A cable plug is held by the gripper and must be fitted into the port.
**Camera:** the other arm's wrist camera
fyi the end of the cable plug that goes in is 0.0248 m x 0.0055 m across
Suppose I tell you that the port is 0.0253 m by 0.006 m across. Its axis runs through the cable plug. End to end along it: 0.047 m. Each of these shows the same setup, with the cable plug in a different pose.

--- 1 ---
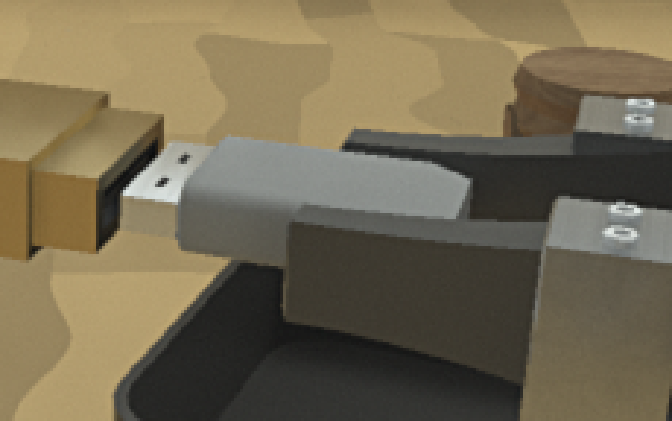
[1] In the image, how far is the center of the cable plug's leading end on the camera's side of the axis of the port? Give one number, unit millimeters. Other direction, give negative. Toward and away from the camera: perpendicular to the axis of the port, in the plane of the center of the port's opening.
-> 0.0

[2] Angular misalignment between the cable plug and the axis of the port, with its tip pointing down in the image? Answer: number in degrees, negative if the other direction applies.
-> 0.0

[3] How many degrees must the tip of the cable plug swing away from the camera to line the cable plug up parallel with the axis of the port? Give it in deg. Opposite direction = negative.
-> 0.0
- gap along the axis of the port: 2.3 mm

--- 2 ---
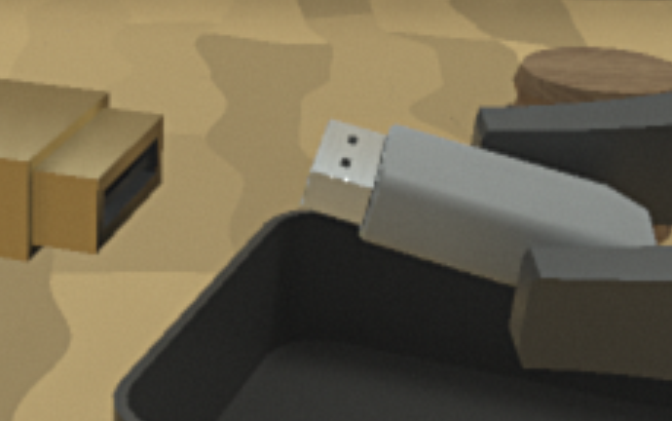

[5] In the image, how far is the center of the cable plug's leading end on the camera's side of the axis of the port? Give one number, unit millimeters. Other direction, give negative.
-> 3.0

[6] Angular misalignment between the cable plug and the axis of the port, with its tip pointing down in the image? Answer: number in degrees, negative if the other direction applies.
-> -9.2

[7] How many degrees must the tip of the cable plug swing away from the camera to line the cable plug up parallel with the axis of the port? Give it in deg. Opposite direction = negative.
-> 10.0
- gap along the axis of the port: 27.8 mm

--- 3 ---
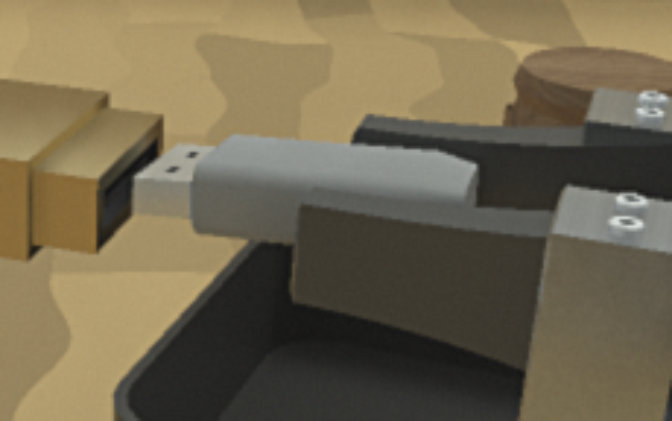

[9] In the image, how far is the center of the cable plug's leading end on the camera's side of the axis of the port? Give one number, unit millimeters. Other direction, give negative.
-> -2.3

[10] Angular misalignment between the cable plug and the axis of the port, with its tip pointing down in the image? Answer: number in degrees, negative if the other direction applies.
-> 2.7

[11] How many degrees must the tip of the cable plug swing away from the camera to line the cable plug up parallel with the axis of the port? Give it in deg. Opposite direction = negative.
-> 1.0
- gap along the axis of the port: 2.9 mm

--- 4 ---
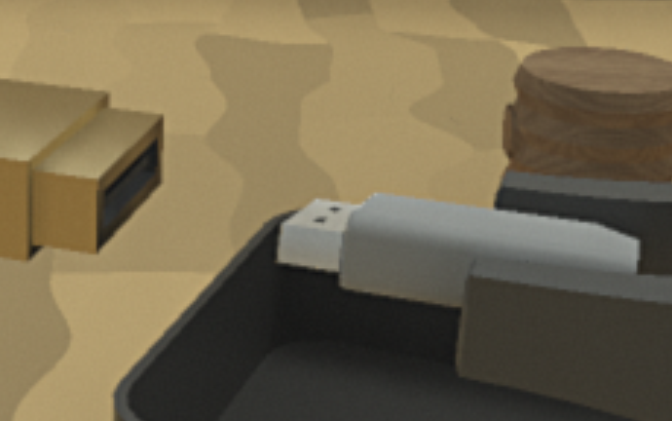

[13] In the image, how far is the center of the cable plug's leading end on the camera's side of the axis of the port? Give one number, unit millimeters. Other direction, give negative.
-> -1.1

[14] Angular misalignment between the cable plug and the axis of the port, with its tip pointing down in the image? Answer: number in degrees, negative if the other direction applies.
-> -0.2

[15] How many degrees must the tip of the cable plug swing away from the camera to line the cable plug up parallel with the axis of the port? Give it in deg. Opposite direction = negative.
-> 0.5
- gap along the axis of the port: 25.9 mm

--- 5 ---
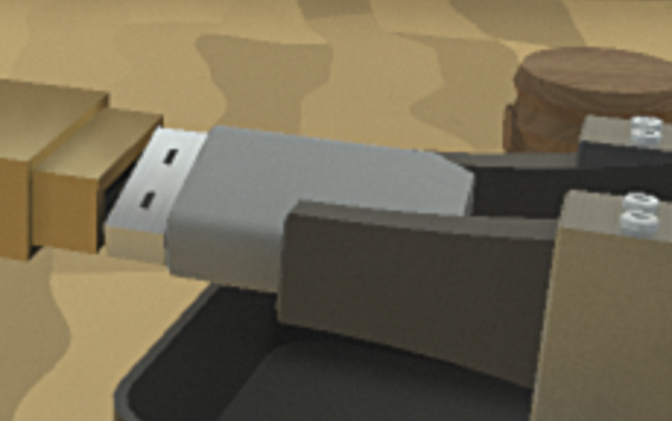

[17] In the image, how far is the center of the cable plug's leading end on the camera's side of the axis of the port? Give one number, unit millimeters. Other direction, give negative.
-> 11.2

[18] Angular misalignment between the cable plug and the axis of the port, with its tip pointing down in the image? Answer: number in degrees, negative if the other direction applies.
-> 0.1

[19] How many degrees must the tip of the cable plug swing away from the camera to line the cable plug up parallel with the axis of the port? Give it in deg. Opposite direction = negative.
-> 0.7
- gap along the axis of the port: 3.7 mm

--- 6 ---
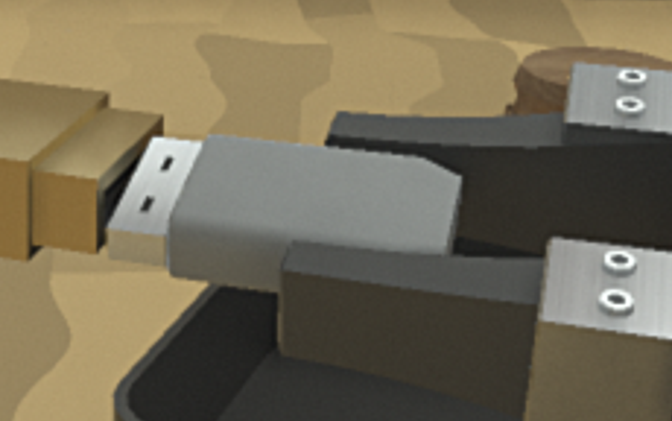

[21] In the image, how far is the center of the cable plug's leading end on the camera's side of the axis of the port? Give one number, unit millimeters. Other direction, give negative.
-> 4.8

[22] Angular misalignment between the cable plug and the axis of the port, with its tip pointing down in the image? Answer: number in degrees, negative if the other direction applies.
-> 1.0

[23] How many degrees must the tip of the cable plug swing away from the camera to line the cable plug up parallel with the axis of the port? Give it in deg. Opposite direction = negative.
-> 2.4
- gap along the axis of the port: 1.6 mm
